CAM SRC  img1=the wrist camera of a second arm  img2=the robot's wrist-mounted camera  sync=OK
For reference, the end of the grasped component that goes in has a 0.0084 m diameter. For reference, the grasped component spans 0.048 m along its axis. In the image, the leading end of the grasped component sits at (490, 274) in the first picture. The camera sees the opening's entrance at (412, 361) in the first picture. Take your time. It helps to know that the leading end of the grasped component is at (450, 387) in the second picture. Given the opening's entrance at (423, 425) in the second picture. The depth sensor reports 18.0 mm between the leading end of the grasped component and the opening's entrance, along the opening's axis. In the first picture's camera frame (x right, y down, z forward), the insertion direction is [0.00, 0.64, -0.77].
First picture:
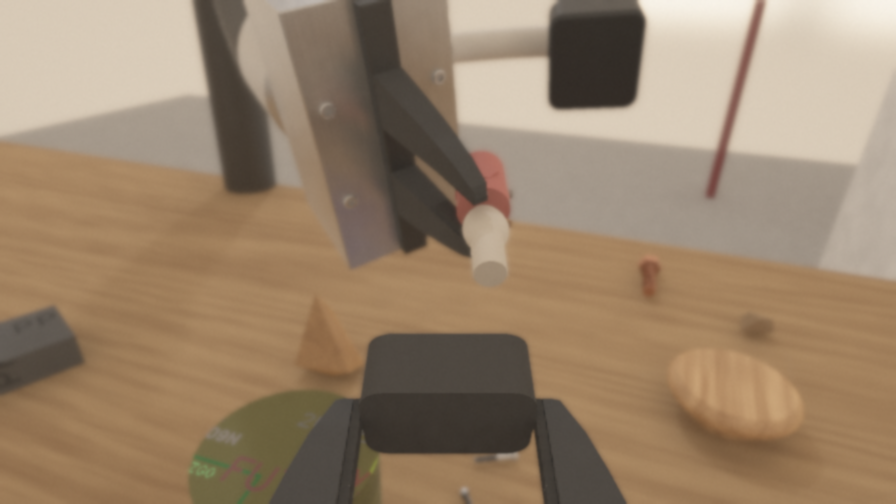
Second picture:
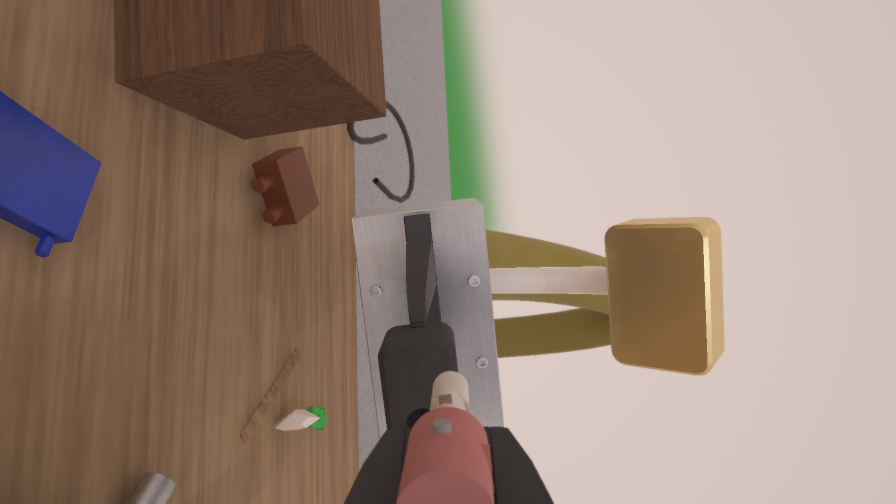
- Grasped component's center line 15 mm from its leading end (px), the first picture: (486, 236)
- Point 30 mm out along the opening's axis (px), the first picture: (418, 269)
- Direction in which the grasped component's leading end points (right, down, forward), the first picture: [0.00, 0.62, -0.79]
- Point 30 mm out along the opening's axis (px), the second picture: (417, 489)
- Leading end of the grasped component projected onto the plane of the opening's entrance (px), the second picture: (449, 361)
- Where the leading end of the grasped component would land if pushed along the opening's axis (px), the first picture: (495, 332)

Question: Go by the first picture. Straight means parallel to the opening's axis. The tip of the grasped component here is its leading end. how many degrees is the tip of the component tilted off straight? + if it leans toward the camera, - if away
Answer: +2°

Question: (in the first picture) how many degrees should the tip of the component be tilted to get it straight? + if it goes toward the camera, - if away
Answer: -2°

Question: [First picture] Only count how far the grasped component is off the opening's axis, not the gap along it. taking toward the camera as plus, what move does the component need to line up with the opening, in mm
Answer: -9.0 mm

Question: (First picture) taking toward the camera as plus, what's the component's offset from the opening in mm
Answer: +9.0 mm

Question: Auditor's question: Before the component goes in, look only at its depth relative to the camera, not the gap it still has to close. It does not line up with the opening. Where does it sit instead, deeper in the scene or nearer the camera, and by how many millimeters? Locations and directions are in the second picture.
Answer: Nearer the camera, 18.8 mm

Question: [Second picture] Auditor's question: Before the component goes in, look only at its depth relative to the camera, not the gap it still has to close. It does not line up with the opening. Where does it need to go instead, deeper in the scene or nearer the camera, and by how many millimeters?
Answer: Deeper in the scene, 18.8 mm
